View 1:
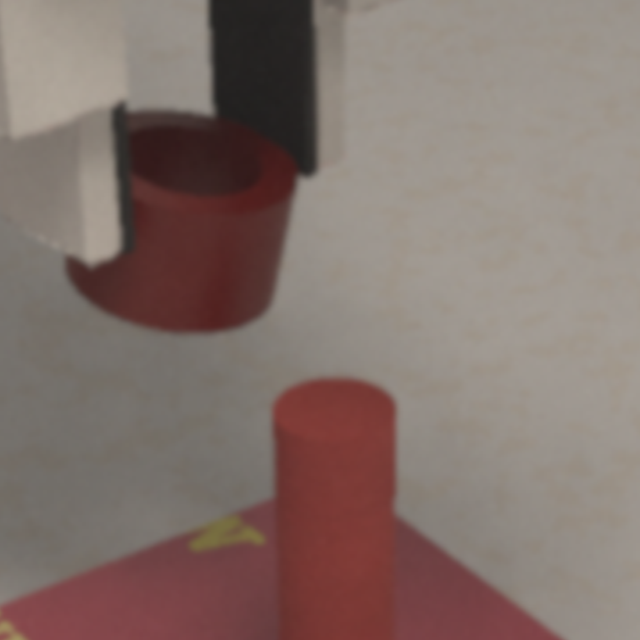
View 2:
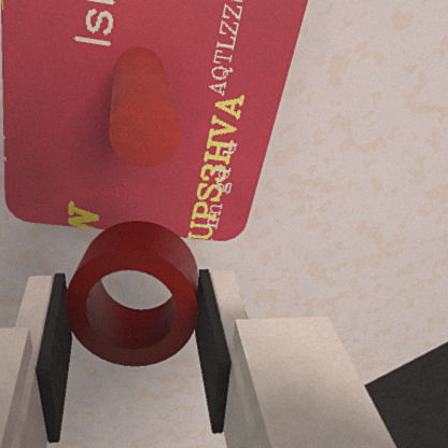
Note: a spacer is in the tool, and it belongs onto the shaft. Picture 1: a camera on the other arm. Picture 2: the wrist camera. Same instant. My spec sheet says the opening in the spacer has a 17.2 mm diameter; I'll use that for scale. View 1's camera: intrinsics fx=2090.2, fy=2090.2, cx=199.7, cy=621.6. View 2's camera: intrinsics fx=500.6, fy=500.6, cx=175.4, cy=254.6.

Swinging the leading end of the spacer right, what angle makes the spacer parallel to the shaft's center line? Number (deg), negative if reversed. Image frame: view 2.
-7
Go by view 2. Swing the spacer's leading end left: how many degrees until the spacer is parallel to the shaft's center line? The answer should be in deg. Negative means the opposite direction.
7
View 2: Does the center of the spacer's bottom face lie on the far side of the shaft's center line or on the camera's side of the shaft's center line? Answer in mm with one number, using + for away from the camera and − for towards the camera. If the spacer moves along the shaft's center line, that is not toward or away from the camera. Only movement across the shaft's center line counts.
30.2
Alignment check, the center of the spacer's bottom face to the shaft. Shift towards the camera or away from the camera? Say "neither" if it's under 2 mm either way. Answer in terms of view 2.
Towards
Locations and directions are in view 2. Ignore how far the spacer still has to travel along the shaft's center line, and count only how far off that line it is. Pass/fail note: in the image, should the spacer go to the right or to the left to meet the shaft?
To the right
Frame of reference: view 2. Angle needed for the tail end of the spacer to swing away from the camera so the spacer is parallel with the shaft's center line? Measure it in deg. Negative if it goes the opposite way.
10
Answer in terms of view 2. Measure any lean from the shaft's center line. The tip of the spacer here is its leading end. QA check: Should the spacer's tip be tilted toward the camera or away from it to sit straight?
The tip should be tilted 10° toward the camera.
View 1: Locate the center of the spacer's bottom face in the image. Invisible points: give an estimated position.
x=169, y=278
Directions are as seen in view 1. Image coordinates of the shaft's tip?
x=334, y=408
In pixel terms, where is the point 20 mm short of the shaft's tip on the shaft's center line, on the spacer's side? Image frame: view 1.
x=332, y=244
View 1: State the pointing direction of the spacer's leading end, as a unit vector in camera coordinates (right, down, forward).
[-0.16, 0.77, 0.62]
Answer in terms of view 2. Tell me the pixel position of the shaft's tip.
x=145, y=133
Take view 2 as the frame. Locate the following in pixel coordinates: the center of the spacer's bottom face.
x=139, y=275
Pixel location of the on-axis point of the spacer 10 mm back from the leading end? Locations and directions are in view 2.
x=134, y=297
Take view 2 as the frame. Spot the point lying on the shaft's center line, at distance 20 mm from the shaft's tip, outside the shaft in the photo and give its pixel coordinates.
x=149, y=176
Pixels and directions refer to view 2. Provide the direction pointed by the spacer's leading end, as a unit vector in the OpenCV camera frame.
[0.04, -0.40, 0.91]
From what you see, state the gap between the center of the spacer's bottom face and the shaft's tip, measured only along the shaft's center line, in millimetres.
4.4
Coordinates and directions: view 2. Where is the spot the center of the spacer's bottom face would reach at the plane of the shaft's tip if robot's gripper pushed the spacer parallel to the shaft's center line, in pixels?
x=139, y=263
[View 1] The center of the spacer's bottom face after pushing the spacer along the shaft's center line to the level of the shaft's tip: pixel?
x=171, y=311
